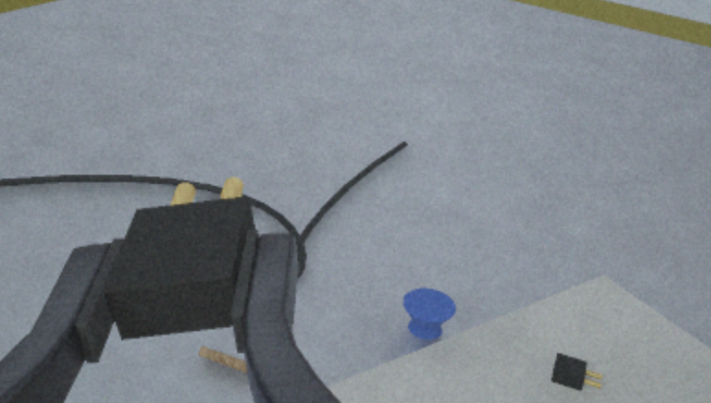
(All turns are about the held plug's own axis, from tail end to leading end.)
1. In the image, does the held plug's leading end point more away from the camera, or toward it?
away
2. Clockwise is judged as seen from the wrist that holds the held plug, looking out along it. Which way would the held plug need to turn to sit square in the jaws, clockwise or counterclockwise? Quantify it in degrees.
clockwise, 4.3°
